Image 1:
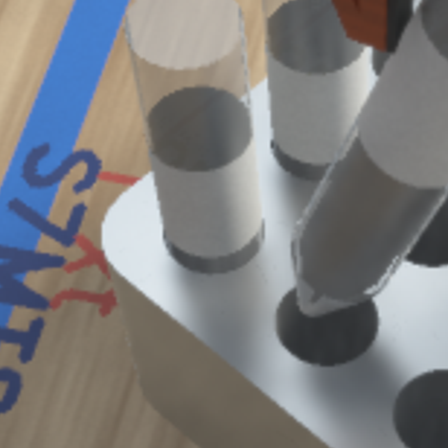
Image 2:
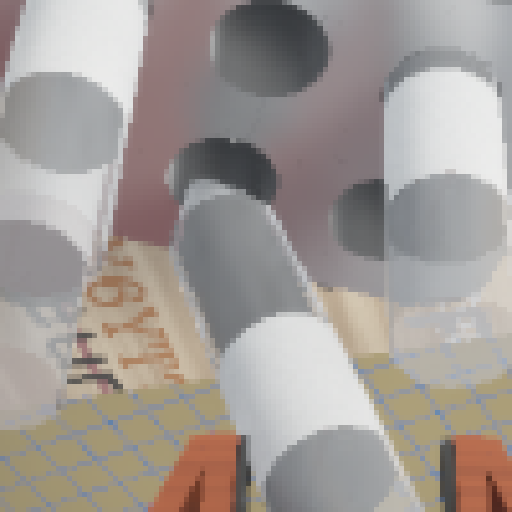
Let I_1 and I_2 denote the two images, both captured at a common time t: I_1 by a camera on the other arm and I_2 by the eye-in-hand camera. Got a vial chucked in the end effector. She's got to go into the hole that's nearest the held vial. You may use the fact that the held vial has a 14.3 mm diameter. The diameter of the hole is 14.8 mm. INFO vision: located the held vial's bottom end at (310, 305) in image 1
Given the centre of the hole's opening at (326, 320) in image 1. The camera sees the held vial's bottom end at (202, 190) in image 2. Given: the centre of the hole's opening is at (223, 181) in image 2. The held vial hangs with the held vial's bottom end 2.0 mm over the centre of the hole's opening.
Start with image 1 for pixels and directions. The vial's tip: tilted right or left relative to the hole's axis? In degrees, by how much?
left, 20°
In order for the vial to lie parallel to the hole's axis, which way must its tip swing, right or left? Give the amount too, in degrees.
right, 20°
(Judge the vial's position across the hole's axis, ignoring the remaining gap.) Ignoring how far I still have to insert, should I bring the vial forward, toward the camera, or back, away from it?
I should bring it forward.
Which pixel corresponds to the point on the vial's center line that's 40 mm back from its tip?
(417, 132)
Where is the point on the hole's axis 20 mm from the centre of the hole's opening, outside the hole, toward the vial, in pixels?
(324, 239)
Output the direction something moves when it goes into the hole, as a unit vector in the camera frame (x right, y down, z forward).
[-0.03, 0.47, 0.88]
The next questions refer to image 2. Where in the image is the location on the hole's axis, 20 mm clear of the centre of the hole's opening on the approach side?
(212, 287)
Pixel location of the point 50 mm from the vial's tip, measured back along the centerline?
(308, 429)
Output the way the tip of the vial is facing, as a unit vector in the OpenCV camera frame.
[-0.30, -0.54, 0.79]
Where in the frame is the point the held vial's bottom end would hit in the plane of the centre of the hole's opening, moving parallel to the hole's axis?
(203, 180)
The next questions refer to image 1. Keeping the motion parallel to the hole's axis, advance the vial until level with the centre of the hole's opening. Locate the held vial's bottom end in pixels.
(311, 313)
